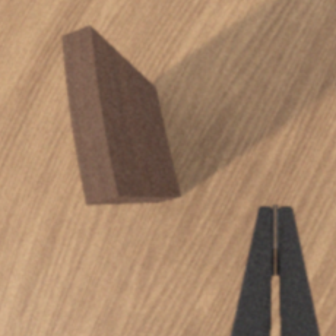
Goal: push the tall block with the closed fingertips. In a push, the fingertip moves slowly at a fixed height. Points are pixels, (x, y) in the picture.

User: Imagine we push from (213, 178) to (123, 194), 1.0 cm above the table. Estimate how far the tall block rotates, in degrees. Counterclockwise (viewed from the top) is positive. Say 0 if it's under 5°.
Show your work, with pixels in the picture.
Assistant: In the picture, it goes mostly left.
The center of mass is at (129, 130). Projected to the push's height, it's at (151, 141).
The push's line passes below the center of mass.
Pushing left, below the center of mass, turns it clockwise.
Answer: -49
